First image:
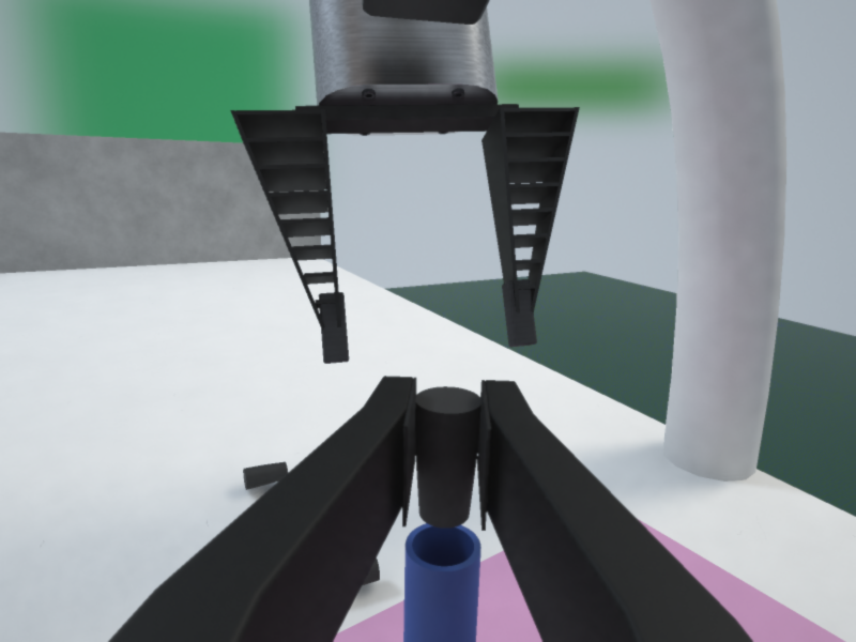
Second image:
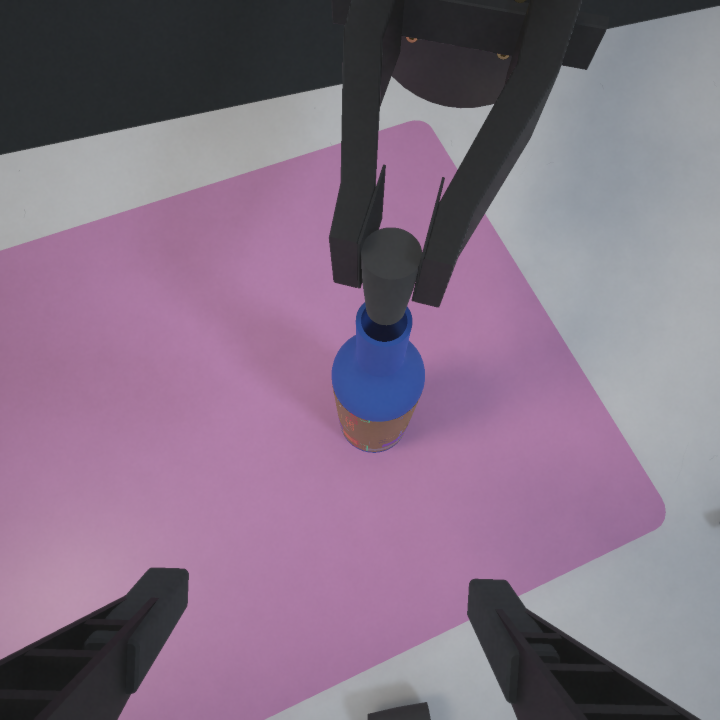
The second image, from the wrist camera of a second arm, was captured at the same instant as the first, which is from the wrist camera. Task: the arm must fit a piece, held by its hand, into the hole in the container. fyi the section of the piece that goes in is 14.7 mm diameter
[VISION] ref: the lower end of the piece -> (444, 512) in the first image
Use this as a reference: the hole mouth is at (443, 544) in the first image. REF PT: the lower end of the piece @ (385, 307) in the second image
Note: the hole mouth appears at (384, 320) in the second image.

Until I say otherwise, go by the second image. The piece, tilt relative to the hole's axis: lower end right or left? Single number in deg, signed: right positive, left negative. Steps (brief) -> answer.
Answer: Lower end at (385, 307)
20 mm back along its center line: (389, 273)
If it were straight, that would be at (389, 273)
The difference has a component of 0.0 px left
At about 3.66 px/mm, that's 0.0 / 3.66 = 0.0 mm
Its rear end leans asin(0.0 / 20) = 0° that way
=> 0
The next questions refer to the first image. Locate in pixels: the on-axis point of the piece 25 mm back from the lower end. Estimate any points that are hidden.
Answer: (447, 418)
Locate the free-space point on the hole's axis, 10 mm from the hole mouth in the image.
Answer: (444, 509)
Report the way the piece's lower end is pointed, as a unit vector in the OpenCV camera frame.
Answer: [-0.03, 0.97, 0.24]
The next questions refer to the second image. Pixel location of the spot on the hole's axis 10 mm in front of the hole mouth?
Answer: (385, 306)
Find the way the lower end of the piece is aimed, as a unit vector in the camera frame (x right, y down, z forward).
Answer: [0.00, 0.35, 0.94]
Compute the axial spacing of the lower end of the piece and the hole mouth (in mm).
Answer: 9.3 mm
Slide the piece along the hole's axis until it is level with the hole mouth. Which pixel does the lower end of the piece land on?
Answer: (384, 320)
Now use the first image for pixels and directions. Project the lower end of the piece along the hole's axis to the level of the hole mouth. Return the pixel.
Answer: (443, 545)
